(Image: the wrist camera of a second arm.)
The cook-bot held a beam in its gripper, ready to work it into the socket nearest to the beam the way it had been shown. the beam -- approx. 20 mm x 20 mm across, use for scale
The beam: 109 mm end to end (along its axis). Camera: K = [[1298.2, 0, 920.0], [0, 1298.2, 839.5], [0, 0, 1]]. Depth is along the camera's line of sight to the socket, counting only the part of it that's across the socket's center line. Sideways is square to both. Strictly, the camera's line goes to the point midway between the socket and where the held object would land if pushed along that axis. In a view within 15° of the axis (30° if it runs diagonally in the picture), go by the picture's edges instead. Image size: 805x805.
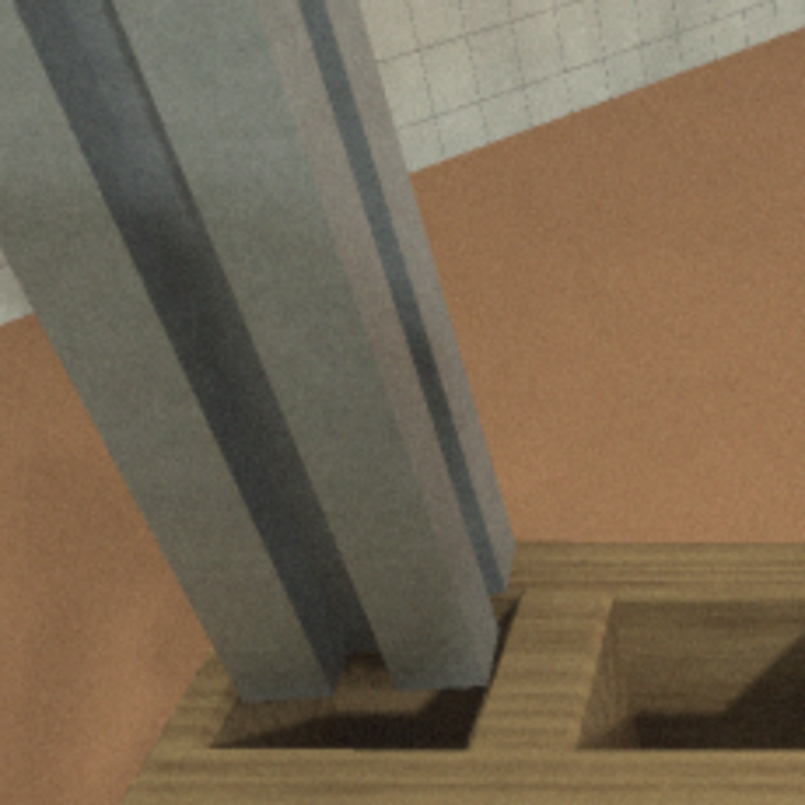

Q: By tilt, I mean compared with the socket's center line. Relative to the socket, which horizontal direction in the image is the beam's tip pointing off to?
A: Right
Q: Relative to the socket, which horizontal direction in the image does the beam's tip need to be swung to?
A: Left
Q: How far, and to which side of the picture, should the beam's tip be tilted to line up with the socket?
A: 2° to the left
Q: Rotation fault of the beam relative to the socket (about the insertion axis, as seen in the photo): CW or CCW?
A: CCW
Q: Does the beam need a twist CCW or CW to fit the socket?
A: It needs a 4° twist CW.
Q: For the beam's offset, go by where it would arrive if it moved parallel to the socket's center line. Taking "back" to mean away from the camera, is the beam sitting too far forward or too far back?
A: too far back
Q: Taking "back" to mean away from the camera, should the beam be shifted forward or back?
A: forward
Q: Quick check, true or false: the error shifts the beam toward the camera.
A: False
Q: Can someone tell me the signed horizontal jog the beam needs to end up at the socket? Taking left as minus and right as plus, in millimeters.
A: -3 mm
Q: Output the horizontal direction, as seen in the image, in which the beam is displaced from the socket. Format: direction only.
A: right
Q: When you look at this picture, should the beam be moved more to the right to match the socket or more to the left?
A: left
